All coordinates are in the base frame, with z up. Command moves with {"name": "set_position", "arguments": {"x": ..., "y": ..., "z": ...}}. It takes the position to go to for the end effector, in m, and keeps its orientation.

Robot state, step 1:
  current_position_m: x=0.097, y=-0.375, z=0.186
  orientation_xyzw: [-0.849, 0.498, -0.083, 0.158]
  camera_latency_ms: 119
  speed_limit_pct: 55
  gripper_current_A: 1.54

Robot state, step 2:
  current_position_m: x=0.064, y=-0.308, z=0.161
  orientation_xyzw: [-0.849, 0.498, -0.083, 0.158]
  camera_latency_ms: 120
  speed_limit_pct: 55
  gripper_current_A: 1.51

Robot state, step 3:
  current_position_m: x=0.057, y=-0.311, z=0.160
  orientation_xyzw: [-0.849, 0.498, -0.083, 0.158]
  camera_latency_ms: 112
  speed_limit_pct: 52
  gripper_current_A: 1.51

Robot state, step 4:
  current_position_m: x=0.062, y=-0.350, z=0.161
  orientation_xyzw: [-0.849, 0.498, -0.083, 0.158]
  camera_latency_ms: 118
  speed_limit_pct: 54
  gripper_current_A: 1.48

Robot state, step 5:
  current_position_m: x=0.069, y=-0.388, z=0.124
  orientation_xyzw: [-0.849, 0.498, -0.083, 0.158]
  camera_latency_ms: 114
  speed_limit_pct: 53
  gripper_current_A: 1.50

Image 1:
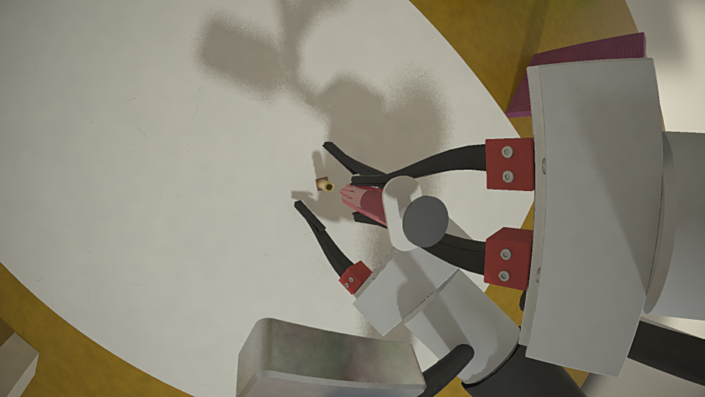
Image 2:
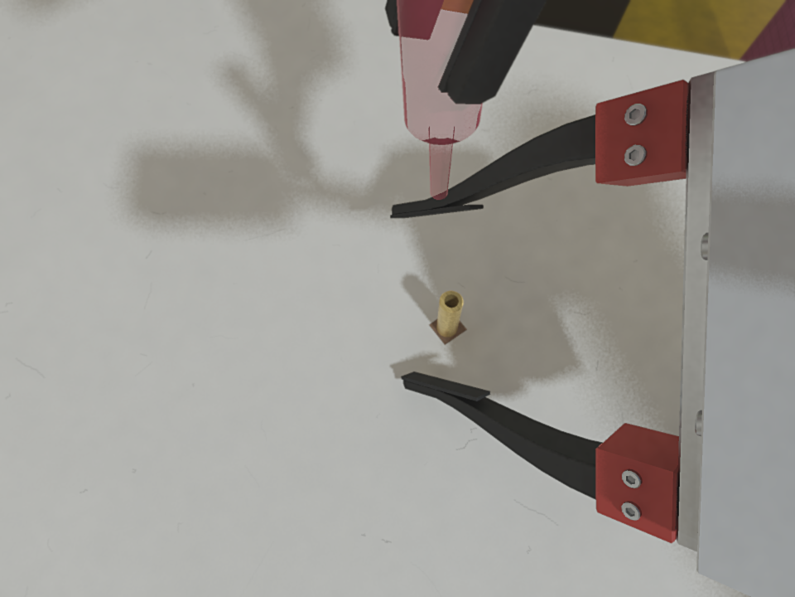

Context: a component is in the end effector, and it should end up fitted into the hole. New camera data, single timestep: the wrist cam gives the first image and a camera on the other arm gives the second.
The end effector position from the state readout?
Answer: x=0.069, y=-0.388, z=0.124
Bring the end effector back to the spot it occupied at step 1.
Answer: {"name": "set_position", "arguments": {"x": 0.097, "y": -0.375, "z": 0.186}}
